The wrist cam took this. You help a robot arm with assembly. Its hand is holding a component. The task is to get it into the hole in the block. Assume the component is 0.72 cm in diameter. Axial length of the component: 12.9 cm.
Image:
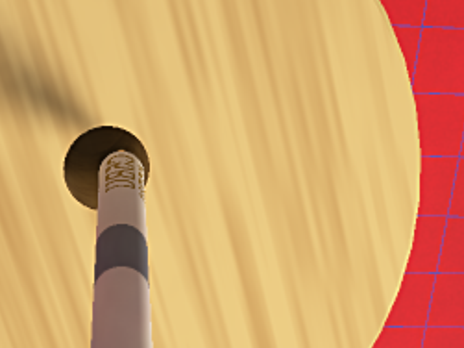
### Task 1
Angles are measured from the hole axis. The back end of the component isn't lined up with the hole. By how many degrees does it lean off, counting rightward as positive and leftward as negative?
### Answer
-6°
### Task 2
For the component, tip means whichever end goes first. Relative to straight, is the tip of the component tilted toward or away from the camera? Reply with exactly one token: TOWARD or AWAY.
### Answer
AWAY
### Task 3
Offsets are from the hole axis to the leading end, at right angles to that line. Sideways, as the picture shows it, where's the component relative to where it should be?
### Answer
Too far right
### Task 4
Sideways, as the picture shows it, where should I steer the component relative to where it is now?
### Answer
Further left
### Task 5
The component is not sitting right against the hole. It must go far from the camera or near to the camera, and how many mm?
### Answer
Far from the camera, by 3.3 mm.
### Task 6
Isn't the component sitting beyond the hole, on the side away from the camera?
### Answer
No
